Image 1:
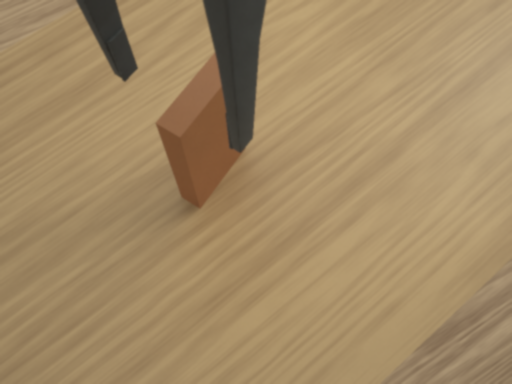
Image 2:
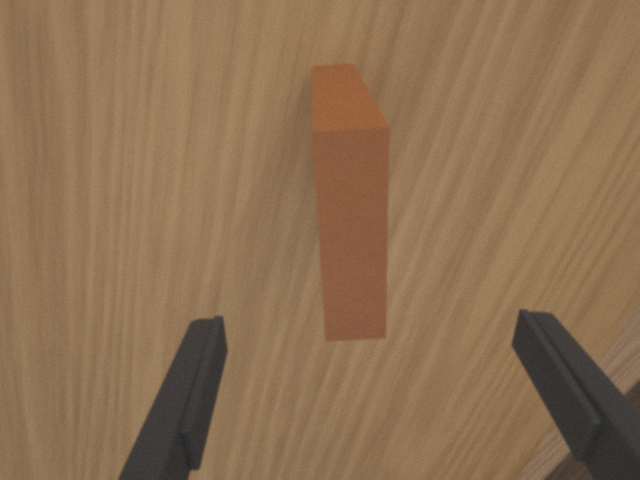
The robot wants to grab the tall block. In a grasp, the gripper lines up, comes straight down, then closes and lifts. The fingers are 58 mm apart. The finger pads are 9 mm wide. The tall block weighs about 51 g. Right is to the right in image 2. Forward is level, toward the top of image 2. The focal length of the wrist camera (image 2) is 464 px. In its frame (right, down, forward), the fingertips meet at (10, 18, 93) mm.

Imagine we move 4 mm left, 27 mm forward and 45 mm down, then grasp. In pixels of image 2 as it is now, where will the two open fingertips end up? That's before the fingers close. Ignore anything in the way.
(228, 140) and (452, 135)

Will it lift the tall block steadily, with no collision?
Yes.

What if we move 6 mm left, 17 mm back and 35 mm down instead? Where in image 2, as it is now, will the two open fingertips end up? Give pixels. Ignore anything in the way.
(229, 299) and (433, 295)

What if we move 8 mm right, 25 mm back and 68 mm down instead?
(287, 263) and (449, 260)

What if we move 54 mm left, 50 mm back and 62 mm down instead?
(120, 332) and (277, 329)
